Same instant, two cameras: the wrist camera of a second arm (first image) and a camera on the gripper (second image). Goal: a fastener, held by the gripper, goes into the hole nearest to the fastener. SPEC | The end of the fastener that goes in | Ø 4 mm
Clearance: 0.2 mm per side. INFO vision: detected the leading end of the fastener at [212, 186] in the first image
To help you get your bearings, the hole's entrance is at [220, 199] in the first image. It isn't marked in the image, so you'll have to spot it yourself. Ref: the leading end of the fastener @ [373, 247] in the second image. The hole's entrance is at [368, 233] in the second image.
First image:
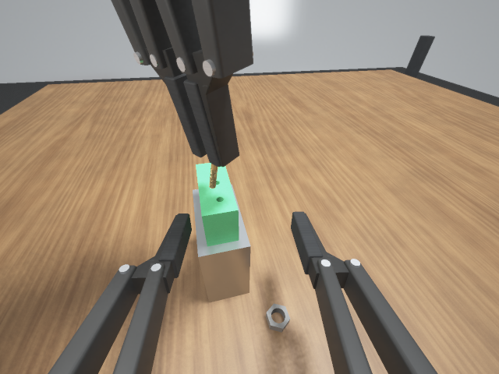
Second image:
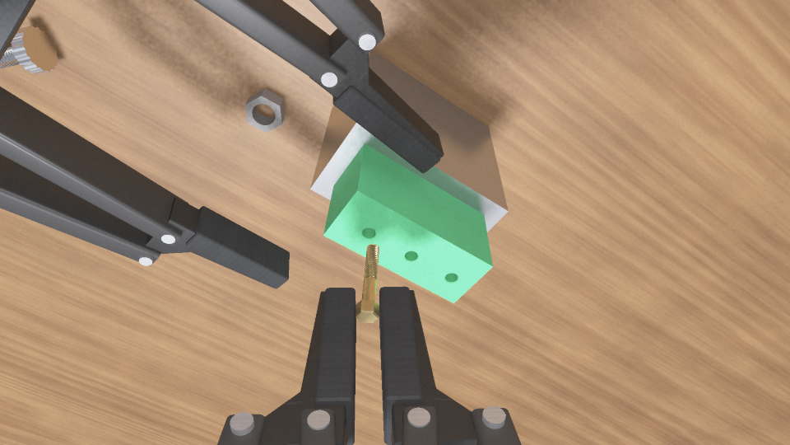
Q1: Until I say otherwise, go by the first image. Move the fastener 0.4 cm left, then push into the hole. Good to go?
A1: Not yet. That move goes the wrong way. Swing the fastener's tail end 10 degrees left and 7 degrees closer to the camera, pivoting on its tip. Move the fastener 0.4 cm right. Then slide it straight in.
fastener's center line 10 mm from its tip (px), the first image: [213, 172]
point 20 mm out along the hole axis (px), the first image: [217, 173]
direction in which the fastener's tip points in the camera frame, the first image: [-0.17, 0.84, 0.52]
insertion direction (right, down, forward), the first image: [-0.01, 0.76, 0.65]
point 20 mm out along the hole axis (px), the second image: [364, 275]
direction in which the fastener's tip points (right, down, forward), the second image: [0.06, -0.76, 0.65]
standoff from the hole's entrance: 1.1 cm
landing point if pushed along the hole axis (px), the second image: [375, 226]
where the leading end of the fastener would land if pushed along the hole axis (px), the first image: [214, 200]
